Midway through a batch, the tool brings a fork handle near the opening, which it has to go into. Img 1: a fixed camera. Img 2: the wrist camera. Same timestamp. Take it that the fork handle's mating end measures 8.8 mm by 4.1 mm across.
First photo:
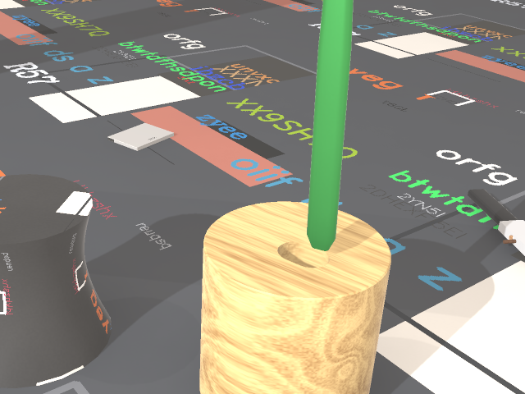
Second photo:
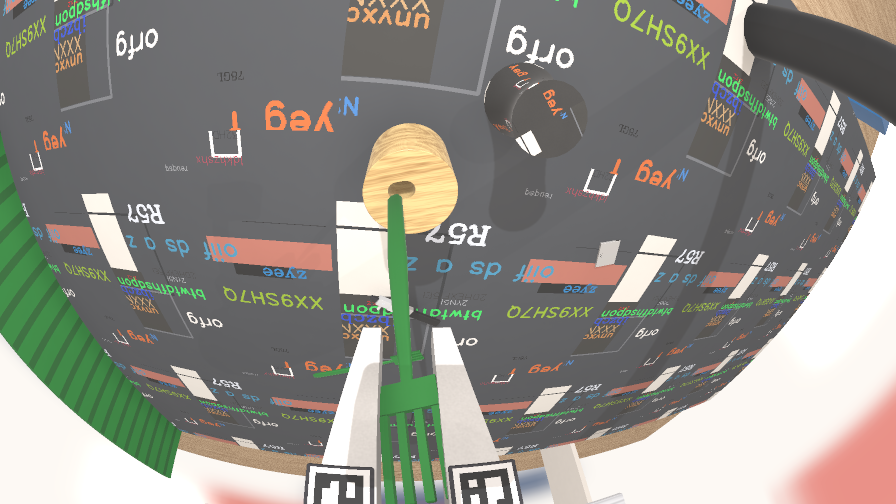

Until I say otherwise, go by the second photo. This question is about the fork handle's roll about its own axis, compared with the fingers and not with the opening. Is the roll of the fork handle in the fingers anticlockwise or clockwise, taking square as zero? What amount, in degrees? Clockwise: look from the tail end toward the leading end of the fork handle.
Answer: 19° anticlockwise
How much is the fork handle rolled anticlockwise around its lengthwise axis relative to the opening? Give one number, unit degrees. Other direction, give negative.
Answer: +8
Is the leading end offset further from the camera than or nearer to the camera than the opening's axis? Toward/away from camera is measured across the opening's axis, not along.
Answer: Further
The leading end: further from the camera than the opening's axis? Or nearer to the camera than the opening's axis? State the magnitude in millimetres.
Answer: 2 mm further
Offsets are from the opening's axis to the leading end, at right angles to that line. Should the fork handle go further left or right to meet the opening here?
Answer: right
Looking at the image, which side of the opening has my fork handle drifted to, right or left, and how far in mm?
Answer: Left, 4 mm
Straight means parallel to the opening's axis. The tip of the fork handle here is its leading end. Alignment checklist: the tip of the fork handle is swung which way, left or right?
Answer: left
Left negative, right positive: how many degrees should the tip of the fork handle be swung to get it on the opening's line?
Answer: 2°
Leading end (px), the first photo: (320, 247)
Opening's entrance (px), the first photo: (303, 254)
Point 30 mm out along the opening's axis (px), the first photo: (313, 162)
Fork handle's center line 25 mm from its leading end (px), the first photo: (325, 169)
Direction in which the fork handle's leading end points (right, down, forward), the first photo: [-0.03, 0.91, 0.42]
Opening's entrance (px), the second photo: (401, 190)
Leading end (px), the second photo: (394, 196)
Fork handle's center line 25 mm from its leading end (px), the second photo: (395, 219)
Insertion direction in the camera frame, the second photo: [-0.11, -0.61, 0.78]
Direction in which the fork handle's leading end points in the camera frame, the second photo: [-0.16, -0.61, 0.78]
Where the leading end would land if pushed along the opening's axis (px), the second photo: (394, 193)
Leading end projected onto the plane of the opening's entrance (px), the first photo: (319, 257)
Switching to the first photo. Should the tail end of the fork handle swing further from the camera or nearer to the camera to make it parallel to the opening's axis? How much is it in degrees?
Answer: 1° nearer
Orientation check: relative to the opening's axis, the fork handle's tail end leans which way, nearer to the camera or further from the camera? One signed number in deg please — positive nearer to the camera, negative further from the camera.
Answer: -1
